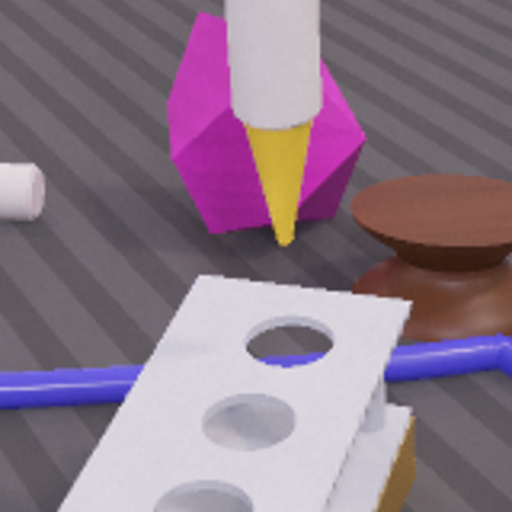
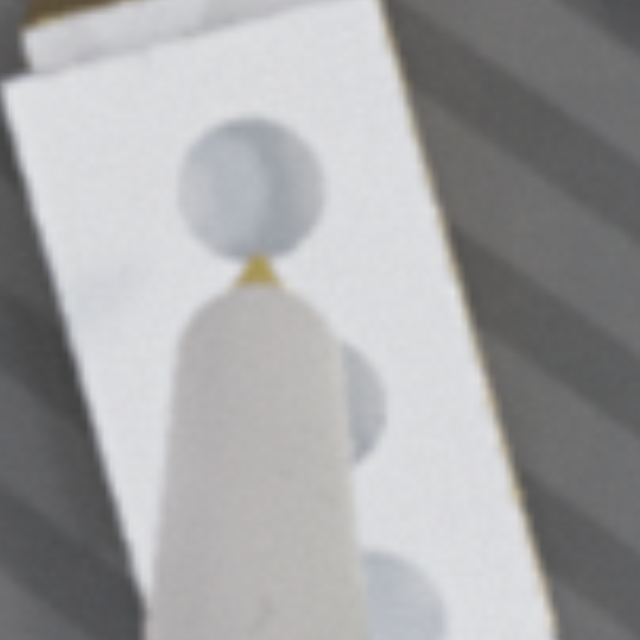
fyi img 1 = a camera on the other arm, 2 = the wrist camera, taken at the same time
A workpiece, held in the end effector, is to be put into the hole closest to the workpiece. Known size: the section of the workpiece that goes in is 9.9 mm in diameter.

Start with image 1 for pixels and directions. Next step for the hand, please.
It's lined up and straight, so slide it straight in.
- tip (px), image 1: (284, 241)
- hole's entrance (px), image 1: (289, 341)
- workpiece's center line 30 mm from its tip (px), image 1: (274, 51)
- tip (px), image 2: (258, 265)
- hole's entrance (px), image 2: (251, 190)
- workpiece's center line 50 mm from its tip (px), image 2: (257, 547)
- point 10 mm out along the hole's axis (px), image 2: (251, 225)
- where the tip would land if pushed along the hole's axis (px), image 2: (257, 198)
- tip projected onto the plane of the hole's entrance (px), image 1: (290, 344)

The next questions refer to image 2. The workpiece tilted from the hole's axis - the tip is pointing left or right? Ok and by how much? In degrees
0°
